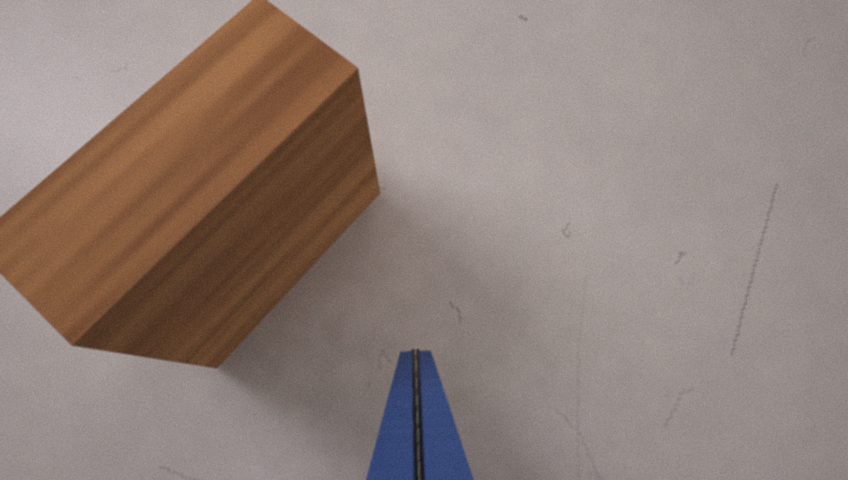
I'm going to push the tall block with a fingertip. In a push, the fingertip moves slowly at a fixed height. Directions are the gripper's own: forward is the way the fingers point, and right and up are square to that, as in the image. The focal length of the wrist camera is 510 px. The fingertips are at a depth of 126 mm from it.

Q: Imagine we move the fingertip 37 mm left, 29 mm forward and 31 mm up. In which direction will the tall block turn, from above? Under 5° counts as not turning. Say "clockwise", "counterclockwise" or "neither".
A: counterclockwise

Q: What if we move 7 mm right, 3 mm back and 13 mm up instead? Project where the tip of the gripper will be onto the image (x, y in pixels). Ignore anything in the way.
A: (444, 330)

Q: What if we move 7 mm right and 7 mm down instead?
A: (443, 390)
